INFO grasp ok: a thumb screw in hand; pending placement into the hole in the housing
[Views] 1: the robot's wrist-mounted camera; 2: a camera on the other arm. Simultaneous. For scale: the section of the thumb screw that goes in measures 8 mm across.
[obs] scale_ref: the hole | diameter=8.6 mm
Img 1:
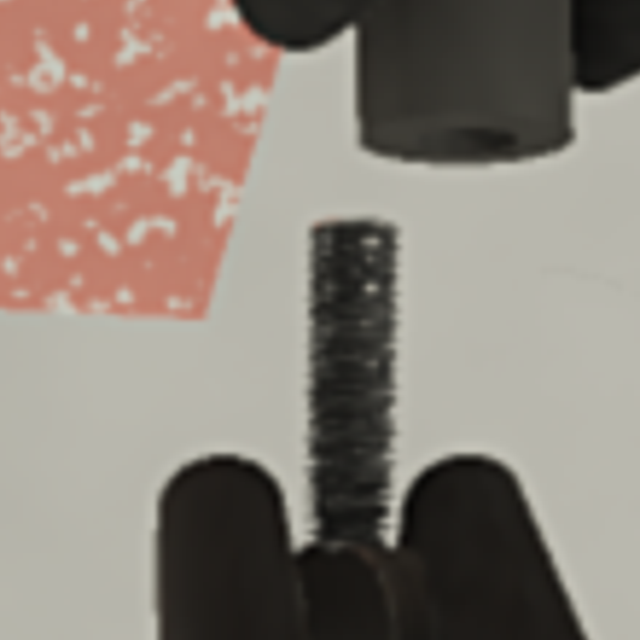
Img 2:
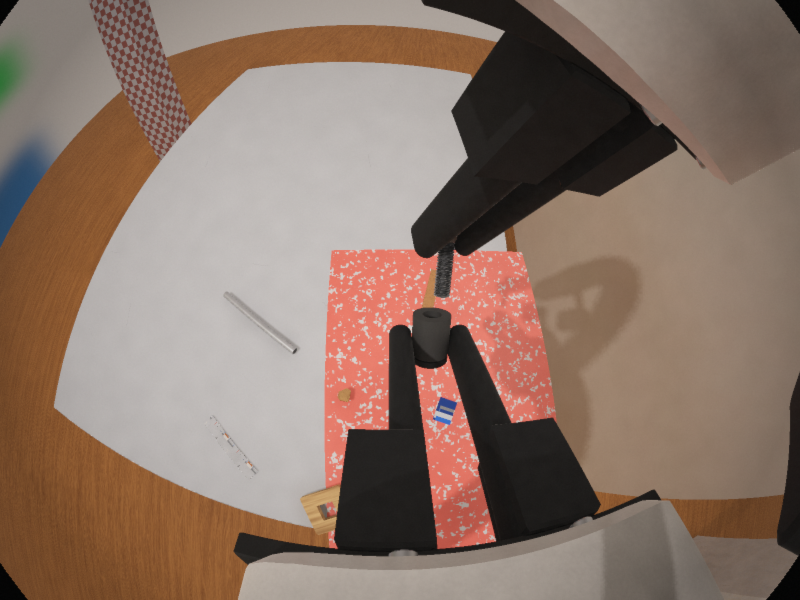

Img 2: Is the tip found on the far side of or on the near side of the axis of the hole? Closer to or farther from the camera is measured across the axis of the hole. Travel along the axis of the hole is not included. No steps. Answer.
Far side
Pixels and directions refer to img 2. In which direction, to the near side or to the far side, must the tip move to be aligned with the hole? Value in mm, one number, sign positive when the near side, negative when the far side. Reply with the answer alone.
10
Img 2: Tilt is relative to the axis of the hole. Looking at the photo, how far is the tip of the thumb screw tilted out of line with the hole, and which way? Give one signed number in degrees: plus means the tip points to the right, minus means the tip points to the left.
-2°
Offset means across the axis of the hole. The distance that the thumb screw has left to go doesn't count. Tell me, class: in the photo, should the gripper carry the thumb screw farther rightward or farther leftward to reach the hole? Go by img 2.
It should carry it farther leftward.
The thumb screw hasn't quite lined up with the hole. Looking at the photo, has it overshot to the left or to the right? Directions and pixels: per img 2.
It has overshot to the right.
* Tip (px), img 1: (354,227)
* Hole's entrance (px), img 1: (465,141)
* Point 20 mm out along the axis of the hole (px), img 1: (469,390)
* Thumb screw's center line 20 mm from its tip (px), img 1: (350,468)
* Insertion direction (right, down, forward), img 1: [0.01, -0.99, 0.14]
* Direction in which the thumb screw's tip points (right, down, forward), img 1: [0.04, -0.98, 0.17]
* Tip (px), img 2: (441,295)
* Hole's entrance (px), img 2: (432,314)
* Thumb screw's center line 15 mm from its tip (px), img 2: (444,264)
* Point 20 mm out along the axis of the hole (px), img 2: (434,271)
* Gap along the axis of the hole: 6 mm
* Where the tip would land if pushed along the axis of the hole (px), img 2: (440,306)
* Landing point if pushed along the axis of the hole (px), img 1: (354,158)
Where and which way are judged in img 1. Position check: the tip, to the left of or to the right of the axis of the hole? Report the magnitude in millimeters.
9 mm left
